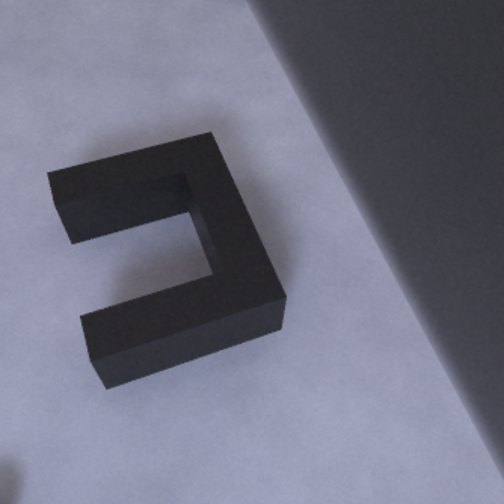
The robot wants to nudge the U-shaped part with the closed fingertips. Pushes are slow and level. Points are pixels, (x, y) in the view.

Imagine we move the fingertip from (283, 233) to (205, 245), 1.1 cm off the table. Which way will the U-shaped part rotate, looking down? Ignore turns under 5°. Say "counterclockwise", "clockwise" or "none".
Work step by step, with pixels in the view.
In the view, it goes mostly left.
The center of mass is at (179, 245). Projected to the push's height, it's at (180, 251).
The push's line passes through the center of mass.
Pushing left, through the center of mass, slides it with almost no turn.
Answer: none
